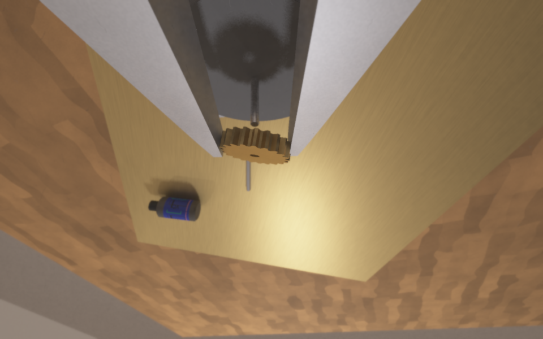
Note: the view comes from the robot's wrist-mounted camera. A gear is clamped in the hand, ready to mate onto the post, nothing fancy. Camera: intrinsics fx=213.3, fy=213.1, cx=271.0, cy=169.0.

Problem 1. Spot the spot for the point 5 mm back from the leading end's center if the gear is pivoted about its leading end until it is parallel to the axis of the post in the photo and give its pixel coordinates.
[257, 148]

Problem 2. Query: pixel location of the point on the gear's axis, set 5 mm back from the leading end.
[255, 148]

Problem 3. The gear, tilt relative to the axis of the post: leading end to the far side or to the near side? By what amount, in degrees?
near side, 7 degrees

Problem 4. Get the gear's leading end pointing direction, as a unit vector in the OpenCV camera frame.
[0.15, -0.97, 0.18]

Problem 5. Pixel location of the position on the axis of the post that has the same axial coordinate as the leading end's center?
[254, 140]

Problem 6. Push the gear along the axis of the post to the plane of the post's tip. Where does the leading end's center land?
[257, 124]

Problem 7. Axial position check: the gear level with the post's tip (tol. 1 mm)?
no

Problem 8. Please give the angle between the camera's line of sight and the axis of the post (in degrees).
61 degrees

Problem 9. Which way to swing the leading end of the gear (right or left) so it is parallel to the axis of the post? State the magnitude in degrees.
left, 9 degrees

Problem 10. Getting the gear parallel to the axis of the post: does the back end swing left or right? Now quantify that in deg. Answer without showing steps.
right, 9 degrees

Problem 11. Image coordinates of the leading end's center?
[257, 140]

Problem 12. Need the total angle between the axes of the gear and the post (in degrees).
12 degrees
